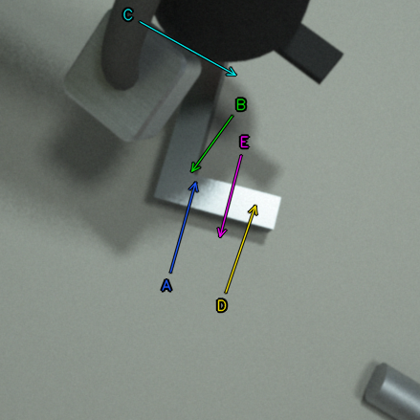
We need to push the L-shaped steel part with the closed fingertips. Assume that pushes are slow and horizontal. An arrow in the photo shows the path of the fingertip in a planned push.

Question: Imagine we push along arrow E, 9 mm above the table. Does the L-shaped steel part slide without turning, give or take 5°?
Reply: No
